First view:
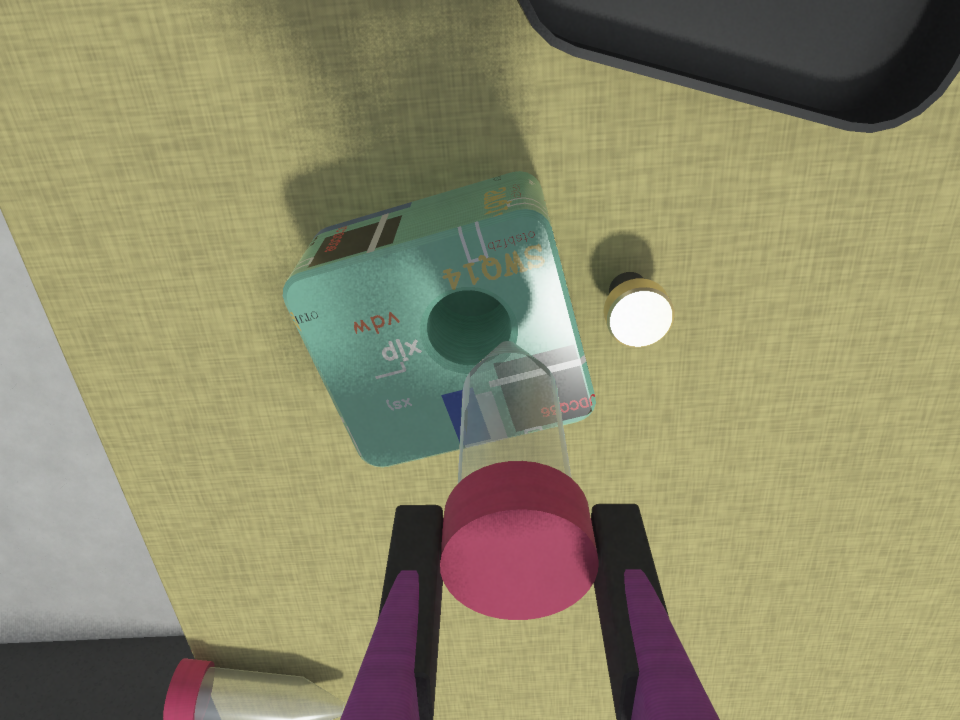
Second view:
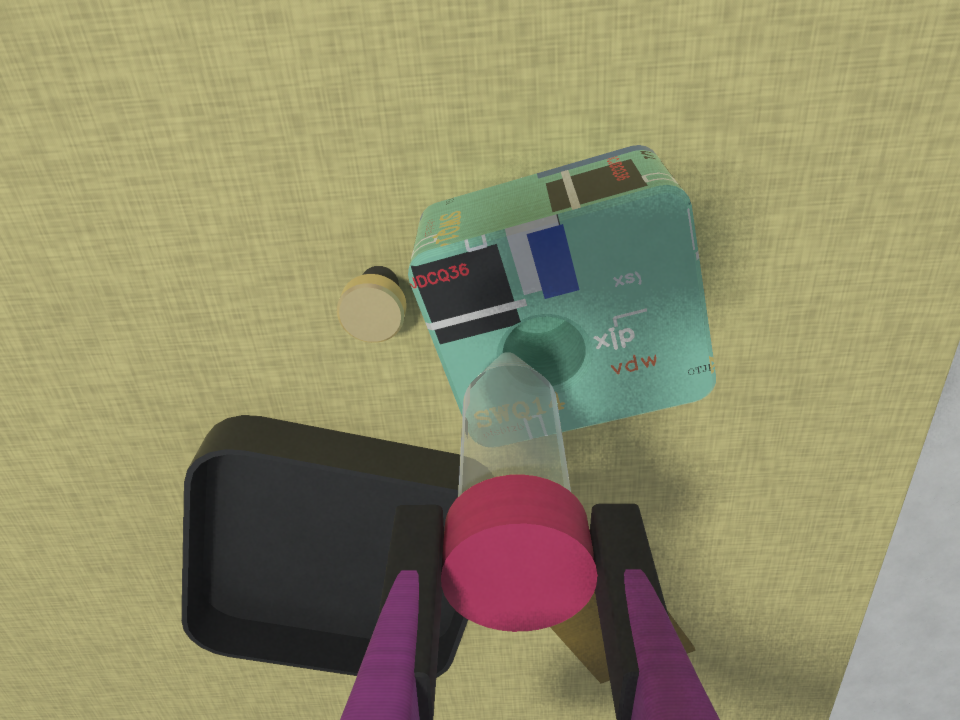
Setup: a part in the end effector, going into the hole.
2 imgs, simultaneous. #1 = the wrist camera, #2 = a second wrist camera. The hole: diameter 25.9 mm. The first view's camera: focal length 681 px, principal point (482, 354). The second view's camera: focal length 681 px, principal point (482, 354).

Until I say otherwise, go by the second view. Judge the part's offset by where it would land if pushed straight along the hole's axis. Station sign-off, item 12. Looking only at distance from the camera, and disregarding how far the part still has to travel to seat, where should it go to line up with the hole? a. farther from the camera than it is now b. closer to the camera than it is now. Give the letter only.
a
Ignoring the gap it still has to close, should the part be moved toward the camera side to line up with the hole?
No
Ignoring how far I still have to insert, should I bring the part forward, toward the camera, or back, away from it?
I should bring it back.
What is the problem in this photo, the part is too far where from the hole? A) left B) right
A
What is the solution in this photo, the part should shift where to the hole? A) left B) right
B
